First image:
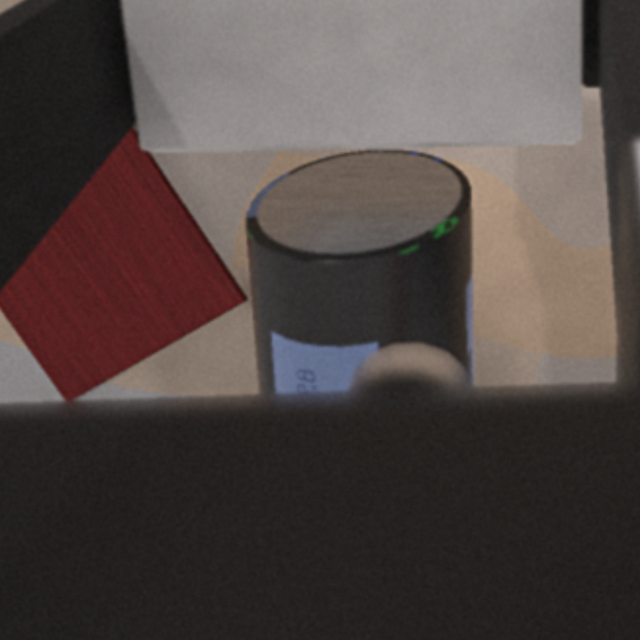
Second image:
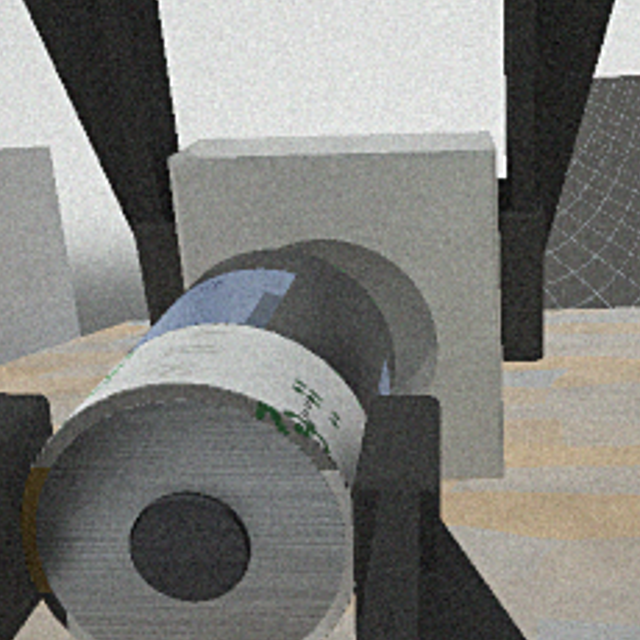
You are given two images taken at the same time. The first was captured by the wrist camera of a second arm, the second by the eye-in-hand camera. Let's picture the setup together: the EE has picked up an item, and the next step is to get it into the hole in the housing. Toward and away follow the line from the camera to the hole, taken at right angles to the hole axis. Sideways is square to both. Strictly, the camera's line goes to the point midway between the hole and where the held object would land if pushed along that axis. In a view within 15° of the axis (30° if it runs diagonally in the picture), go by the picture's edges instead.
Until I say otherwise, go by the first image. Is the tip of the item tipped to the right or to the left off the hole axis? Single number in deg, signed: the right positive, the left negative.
1
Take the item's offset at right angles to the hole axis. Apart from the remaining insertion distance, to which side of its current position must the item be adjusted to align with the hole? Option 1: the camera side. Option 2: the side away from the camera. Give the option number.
2
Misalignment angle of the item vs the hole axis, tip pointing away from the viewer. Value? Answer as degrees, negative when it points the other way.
0
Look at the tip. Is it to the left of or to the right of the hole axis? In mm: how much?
left, 6 mm
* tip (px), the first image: (362, 196)
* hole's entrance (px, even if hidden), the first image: (391, 60)
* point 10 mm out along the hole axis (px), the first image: (395, 121)
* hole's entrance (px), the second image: (328, 348)
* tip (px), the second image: (281, 360)
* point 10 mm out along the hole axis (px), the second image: (322, 366)
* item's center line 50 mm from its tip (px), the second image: (214, 499)
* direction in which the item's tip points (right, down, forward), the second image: [-0.04, -0.38, 0.93]
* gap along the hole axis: 20 mm
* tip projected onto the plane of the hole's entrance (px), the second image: (297, 324)
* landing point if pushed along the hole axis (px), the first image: (354, 71)
